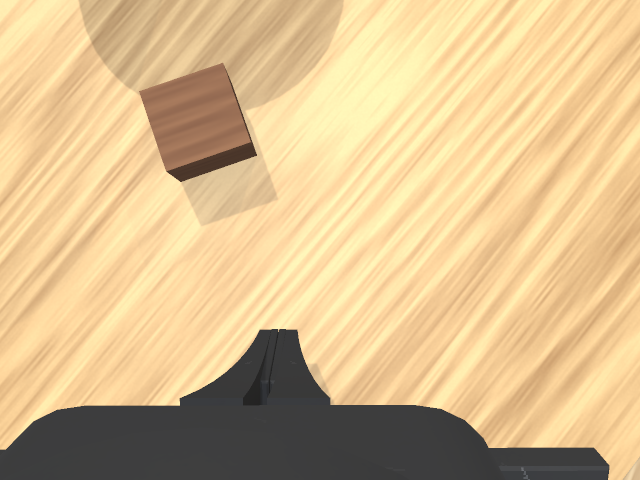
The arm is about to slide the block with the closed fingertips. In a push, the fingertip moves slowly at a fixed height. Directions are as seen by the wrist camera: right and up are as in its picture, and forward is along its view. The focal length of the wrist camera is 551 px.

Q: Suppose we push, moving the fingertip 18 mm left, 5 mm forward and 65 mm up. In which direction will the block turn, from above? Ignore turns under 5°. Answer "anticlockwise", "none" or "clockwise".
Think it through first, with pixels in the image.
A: The push goes from [279, 356] to [214, 117].
In the image, it goes mostly up.
The center of mass is at [200, 125].
The push's line passes right of the center of mass.
Pushing up, right of the center of mass, turns it counterclockwise.
Answer: anticlockwise
